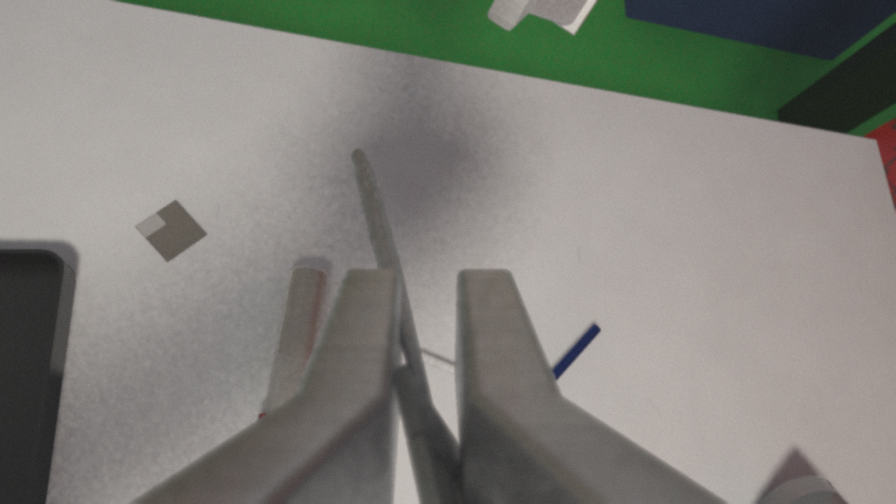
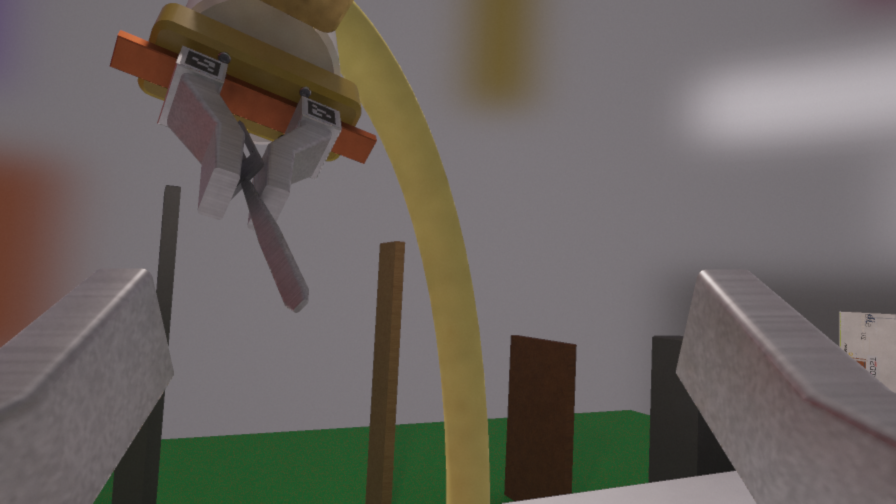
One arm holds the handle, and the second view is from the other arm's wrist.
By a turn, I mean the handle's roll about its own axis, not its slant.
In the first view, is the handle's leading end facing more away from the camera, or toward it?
Away
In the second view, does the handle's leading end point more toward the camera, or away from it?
Toward
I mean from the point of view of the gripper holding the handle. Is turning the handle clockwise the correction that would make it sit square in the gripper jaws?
Yes
